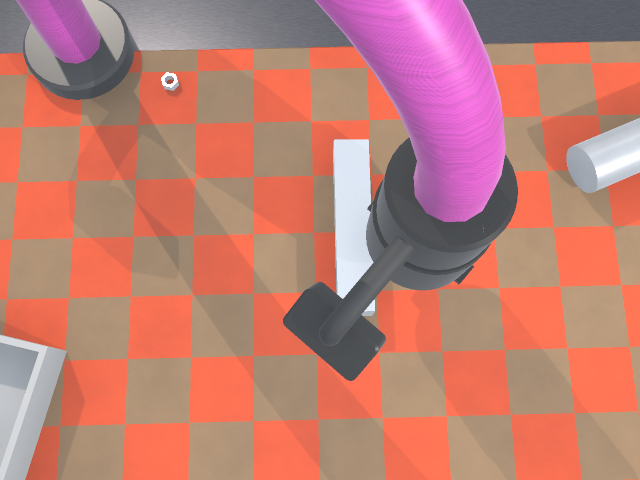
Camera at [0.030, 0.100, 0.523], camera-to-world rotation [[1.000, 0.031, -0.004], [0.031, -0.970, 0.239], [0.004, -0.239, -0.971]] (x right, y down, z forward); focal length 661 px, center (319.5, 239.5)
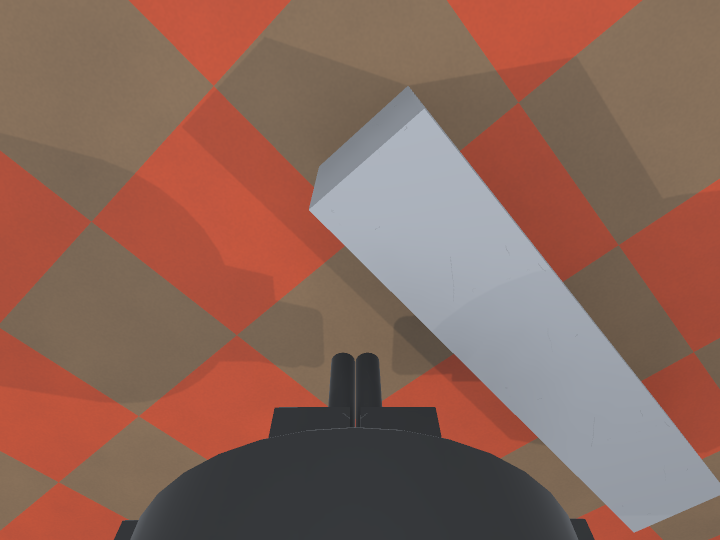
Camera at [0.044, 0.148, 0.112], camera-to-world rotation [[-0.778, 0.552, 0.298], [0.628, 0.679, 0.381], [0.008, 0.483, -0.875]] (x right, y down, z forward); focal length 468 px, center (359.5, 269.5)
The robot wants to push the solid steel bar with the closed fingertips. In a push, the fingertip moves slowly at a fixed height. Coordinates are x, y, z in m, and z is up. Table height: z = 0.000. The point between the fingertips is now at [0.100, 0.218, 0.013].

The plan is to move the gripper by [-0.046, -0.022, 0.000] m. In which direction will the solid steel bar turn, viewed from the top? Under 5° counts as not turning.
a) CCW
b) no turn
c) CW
c

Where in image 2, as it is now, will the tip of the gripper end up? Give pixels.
[451, 227]
